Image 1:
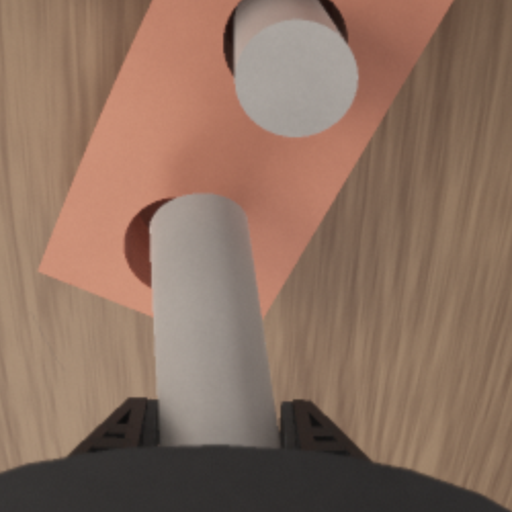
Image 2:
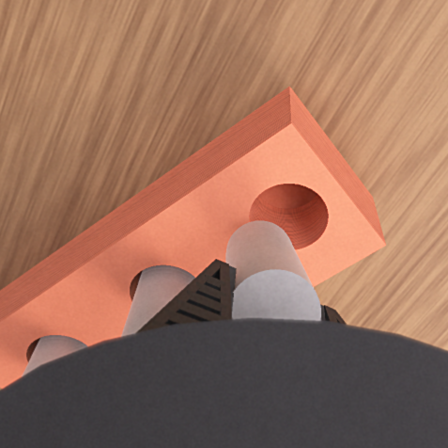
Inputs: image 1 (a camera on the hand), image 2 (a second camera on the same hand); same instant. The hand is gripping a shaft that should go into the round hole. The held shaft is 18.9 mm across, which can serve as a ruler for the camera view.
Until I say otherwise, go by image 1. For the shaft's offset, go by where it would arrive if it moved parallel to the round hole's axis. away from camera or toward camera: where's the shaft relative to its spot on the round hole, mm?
toward camera, 9.7 mm
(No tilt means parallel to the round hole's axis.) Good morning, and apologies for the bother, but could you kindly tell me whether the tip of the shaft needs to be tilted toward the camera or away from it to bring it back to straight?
Away
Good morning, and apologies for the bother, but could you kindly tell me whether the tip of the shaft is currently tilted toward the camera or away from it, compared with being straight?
Toward
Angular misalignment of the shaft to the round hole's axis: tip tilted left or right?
left
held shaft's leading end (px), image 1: (199, 227)
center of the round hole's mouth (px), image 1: (179, 248)
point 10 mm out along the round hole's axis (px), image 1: (176, 272)
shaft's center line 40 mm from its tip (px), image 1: (216, 413)
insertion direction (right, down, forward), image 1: [-0.04, -0.54, 0.84]
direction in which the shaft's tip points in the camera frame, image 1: [-0.13, -0.81, 0.57]
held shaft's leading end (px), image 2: (259, 253)
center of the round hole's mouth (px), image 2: (288, 218)
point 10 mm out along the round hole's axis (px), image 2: (289, 237)
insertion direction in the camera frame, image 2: [-0.04, -0.54, 0.84]
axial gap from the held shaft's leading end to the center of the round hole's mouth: 9.1 mm
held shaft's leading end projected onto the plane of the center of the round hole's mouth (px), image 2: (260, 235)
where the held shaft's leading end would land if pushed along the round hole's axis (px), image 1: (200, 208)
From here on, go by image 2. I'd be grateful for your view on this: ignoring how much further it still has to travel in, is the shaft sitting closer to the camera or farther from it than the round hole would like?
farther
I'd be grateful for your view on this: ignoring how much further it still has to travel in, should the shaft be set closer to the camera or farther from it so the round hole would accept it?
closer
